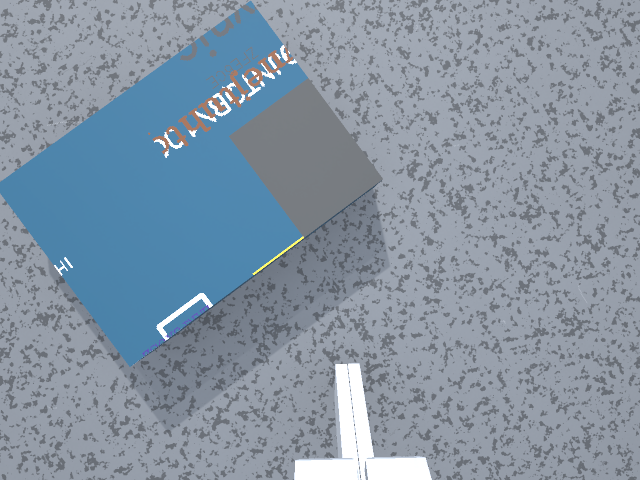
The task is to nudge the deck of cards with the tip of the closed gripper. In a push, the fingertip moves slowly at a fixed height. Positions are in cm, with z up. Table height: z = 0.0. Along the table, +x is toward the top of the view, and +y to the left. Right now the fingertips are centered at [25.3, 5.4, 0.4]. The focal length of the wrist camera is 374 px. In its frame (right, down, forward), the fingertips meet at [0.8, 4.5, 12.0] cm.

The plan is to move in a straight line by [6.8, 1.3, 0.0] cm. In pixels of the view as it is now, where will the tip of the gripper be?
[306, 169]

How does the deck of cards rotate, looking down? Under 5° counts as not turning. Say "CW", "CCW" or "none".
CCW

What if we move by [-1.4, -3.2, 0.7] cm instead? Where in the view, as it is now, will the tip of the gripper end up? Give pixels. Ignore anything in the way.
[454, 433]
